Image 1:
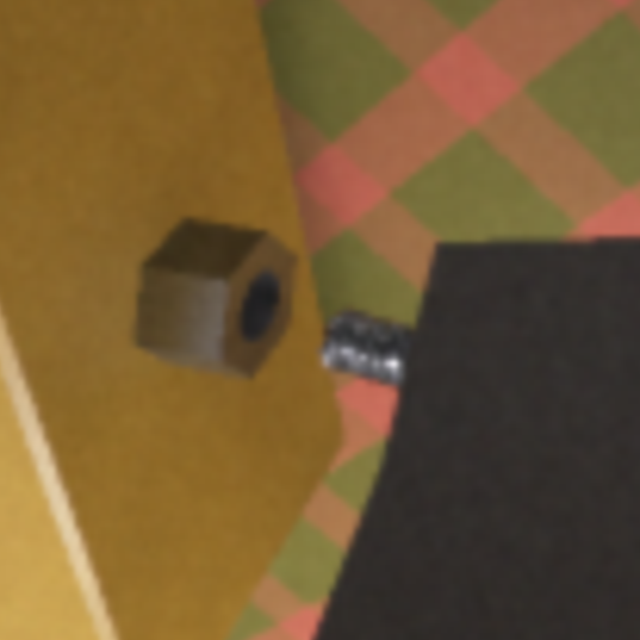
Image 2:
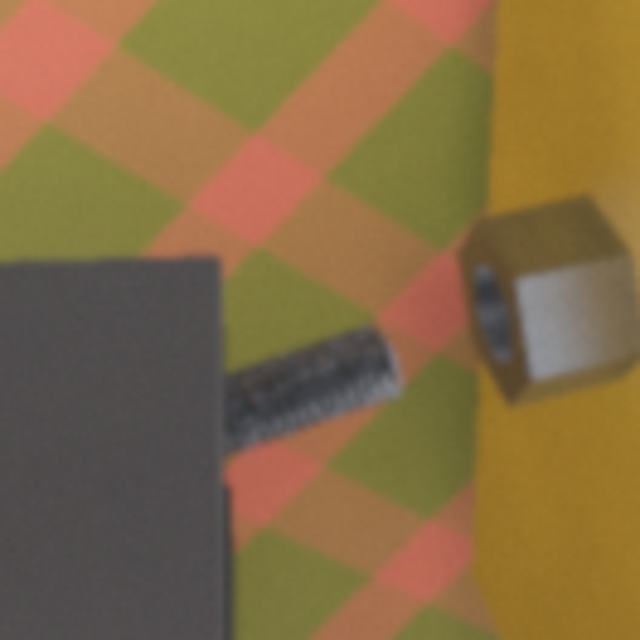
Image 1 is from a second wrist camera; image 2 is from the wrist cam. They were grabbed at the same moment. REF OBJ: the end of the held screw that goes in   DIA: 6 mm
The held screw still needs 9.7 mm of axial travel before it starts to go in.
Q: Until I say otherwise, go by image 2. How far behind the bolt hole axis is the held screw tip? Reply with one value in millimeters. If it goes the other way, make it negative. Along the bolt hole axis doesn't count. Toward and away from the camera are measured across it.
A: -1.5
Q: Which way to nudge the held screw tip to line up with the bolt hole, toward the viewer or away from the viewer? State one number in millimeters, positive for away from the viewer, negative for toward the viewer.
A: +1.5
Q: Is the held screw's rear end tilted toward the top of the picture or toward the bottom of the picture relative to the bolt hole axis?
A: down
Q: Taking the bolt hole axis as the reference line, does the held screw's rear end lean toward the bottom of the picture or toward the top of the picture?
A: down
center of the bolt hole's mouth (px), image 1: (260, 305)
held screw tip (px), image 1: (338, 338)
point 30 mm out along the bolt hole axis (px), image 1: (544, 358)
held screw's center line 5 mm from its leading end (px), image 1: (382, 350)
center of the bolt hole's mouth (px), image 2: (493, 313)
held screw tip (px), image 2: (384, 359)
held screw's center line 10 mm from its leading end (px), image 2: (261, 403)
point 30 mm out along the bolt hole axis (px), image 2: (110, 403)
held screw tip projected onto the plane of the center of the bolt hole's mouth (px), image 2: (504, 330)
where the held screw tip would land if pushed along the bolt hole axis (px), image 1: (249, 321)
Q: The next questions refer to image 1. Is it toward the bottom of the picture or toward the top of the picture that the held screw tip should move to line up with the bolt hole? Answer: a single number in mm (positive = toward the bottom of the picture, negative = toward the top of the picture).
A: -1.6
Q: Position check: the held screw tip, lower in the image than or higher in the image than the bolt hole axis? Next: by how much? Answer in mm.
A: 1.6 mm lower
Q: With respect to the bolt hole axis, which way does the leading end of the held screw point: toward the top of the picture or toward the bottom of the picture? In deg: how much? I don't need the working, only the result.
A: 4.5° up
